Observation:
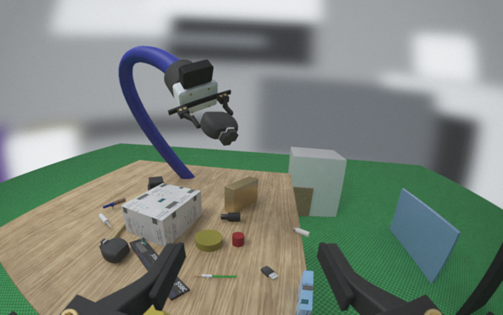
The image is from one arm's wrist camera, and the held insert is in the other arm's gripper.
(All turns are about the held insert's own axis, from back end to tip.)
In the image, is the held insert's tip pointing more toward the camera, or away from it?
Toward
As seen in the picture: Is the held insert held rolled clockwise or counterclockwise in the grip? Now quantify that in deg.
23° clockwise
